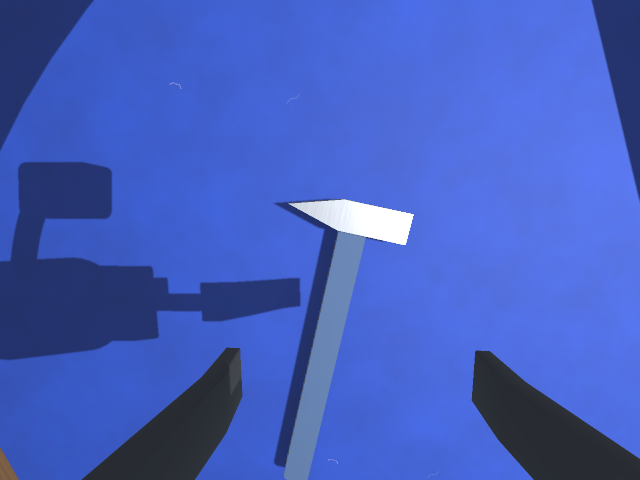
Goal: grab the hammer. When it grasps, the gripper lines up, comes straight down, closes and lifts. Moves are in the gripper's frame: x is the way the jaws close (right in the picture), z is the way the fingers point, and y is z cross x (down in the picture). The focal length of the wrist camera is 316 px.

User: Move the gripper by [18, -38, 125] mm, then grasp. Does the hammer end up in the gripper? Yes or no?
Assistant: Yes

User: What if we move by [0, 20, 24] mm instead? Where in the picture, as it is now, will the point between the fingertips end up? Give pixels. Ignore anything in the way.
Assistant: [351, 382]

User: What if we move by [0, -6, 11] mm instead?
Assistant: [354, 347]

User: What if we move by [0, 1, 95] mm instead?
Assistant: [345, 300]

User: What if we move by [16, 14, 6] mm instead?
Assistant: [391, 396]
